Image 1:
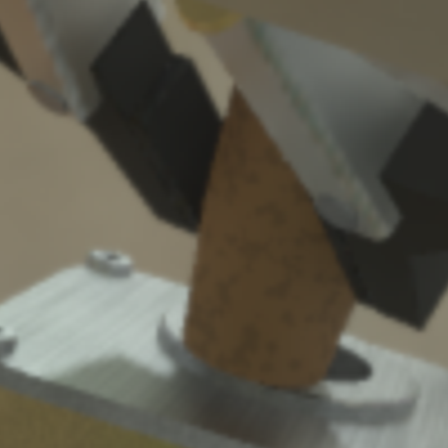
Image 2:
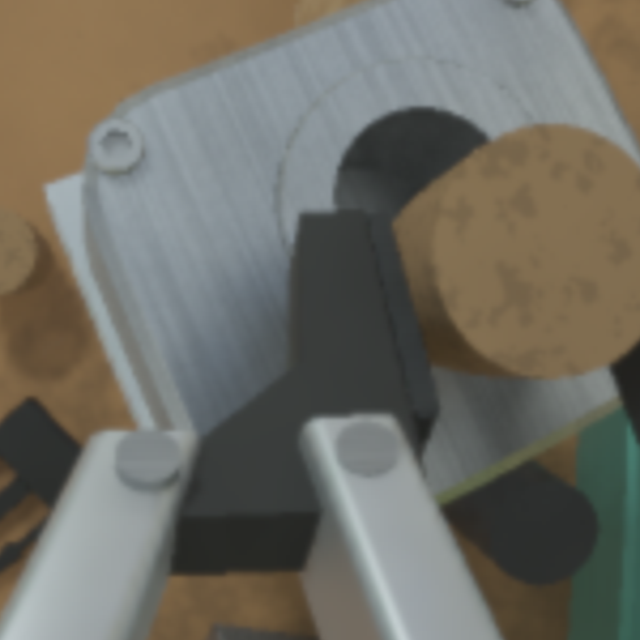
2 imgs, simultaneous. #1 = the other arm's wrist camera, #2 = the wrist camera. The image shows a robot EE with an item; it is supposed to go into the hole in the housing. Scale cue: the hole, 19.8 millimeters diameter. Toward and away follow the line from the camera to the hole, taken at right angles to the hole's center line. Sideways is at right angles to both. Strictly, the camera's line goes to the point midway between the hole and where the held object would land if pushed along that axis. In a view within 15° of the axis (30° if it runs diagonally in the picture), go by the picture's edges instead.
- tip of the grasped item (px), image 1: (253, 355)
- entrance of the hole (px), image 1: (291, 349)
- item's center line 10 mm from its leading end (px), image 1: (278, 271)
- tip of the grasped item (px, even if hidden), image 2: (438, 285)
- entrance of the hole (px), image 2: (425, 196)
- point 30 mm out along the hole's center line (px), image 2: (521, 125)
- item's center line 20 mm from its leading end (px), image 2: (507, 264)
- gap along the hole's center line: 0.5 mm
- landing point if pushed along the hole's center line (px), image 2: (436, 286)
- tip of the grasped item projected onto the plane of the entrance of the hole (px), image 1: (251, 360)

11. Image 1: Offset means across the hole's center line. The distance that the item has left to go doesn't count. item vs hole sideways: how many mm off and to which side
4.0 mm, left

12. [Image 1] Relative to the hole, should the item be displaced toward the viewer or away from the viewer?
Away from the viewer

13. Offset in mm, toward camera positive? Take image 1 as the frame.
8.8 mm

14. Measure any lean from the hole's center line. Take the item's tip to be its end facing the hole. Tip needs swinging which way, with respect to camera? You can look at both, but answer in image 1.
Toward the camera.

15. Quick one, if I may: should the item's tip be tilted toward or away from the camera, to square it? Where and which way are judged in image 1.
Toward

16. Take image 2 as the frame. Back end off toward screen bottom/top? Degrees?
Toward screen bottom, 2°

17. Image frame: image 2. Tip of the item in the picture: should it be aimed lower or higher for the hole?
lower

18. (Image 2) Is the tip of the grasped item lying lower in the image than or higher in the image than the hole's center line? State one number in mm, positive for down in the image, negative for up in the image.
9.0

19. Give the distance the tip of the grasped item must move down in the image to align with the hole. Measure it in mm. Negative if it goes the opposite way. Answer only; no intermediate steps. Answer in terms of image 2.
-9.0
